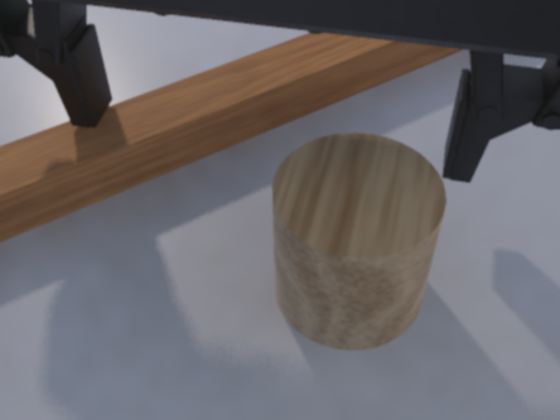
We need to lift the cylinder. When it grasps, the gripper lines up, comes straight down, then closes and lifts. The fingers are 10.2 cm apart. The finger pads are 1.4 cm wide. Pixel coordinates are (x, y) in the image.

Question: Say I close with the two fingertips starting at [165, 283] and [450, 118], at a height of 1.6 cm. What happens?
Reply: It slips out as the fingers close.
